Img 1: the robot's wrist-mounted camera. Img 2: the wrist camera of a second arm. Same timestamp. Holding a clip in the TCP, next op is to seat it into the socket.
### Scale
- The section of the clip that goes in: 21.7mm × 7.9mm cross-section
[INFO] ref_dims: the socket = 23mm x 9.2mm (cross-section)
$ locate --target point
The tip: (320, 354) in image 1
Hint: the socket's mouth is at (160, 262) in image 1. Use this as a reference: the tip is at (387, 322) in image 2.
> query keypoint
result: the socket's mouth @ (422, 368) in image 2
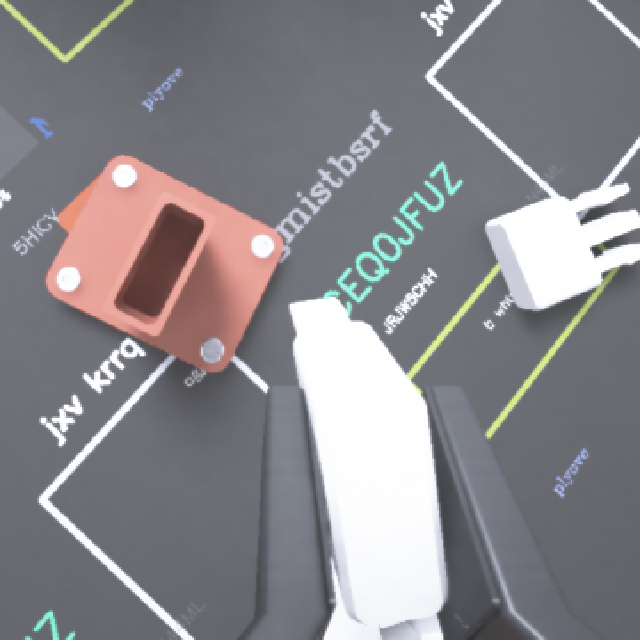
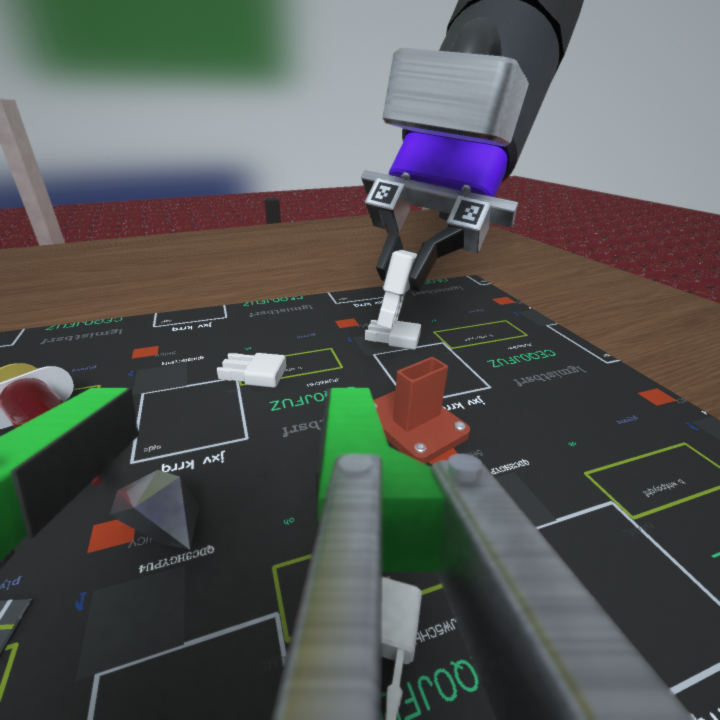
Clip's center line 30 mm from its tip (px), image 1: (364, 462)
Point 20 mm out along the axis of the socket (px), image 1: (156, 259)
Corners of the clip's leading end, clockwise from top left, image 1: (289, 304), (335, 297), (351, 403), (306, 410)
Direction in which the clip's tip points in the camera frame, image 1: [0.00, -0.15, 0.99]
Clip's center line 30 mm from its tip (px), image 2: (401, 269)
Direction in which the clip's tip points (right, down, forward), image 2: [-0.23, 0.92, 0.33]
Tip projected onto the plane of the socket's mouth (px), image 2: (386, 342)
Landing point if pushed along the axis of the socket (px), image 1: (302, 345)
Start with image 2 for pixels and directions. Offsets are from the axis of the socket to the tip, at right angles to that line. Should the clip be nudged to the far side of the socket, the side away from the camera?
No
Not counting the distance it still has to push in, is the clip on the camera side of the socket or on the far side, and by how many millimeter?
On the far side, 24.3 mm.
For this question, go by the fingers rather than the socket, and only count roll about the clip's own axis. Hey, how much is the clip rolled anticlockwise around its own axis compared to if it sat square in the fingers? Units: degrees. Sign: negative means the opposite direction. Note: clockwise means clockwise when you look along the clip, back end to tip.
+10
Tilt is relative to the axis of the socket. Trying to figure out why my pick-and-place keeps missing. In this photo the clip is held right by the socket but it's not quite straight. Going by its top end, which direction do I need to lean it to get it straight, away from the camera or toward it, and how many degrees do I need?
Toward the camera, 13°
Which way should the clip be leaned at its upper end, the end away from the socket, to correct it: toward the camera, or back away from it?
Toward the camera
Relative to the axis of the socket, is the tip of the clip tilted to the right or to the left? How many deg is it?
Left, 11°
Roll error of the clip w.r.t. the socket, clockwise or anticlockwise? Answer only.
Anticlockwise
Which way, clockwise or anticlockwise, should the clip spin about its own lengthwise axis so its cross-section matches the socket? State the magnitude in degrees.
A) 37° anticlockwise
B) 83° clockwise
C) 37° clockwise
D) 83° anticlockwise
C
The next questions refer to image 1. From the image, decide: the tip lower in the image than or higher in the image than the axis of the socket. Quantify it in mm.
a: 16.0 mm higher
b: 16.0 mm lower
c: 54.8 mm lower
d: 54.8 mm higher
b
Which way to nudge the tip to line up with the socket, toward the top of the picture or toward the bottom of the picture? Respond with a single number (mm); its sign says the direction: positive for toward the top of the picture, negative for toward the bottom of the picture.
+16.0
